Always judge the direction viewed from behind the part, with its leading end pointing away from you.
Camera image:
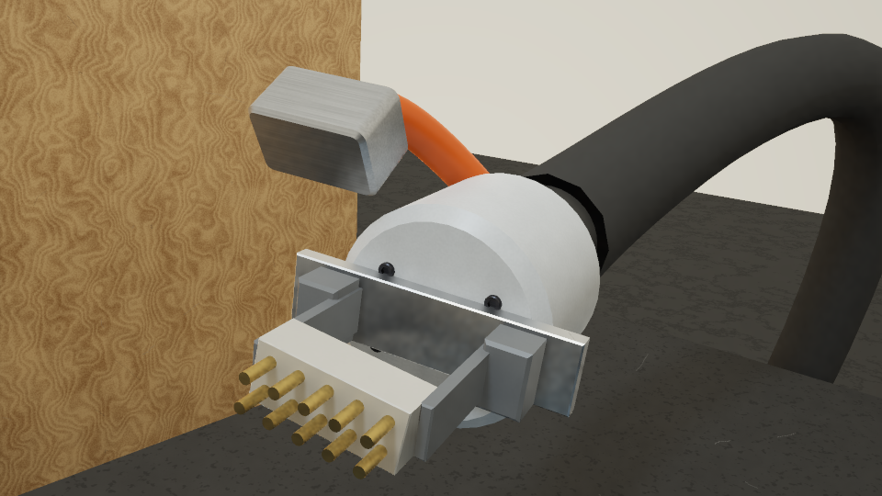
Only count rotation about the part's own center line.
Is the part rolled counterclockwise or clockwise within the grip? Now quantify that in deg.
counterclockwise, 6 deg

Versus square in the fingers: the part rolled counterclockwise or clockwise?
counterclockwise
